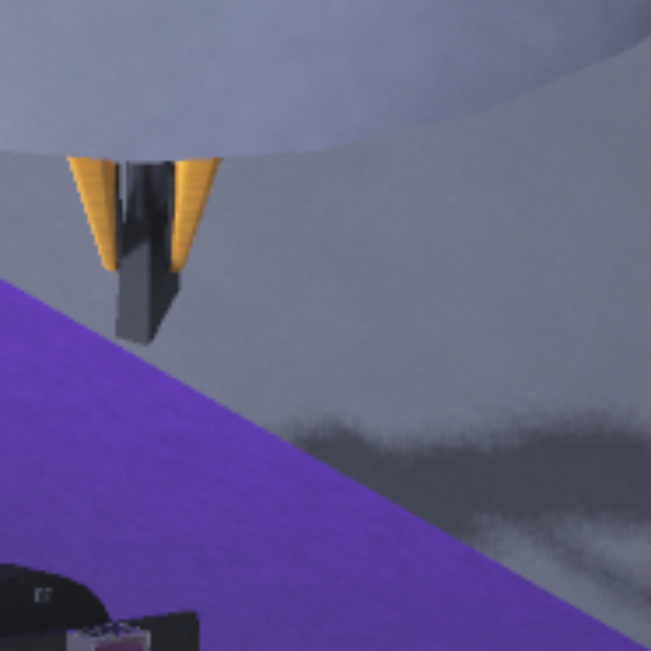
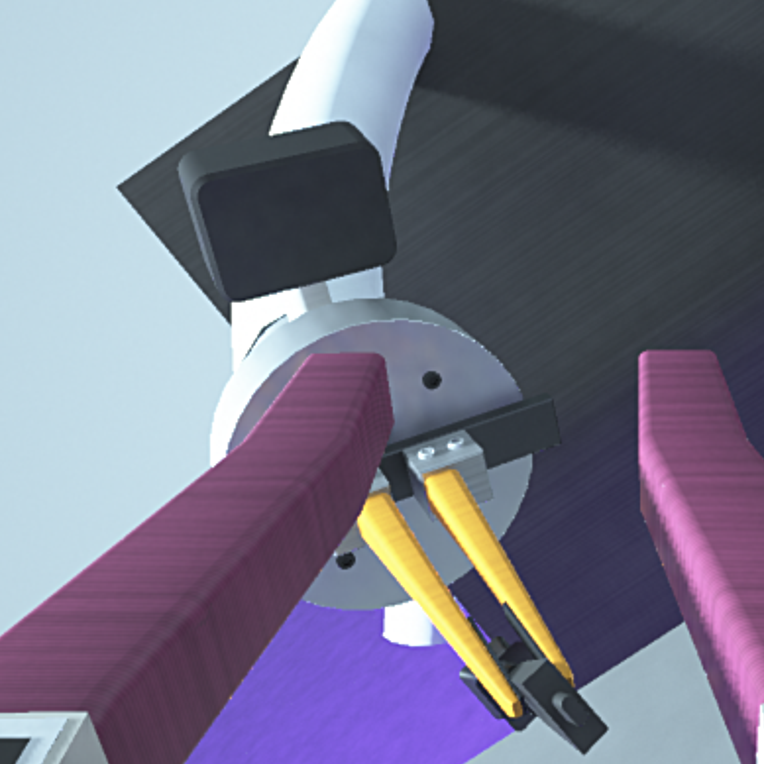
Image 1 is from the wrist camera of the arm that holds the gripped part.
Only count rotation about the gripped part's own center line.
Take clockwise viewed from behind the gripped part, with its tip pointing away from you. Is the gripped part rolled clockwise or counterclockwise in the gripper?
Clockwise
